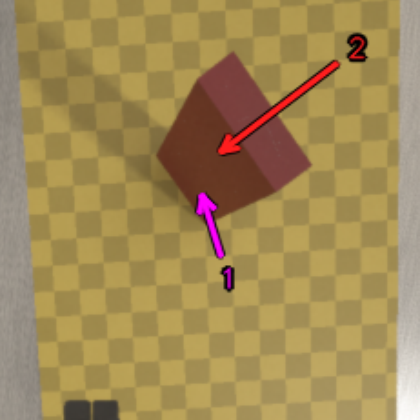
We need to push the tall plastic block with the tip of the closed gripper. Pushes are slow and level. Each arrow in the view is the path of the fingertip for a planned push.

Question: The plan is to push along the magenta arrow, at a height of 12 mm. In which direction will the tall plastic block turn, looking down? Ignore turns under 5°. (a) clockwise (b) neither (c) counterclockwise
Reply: b
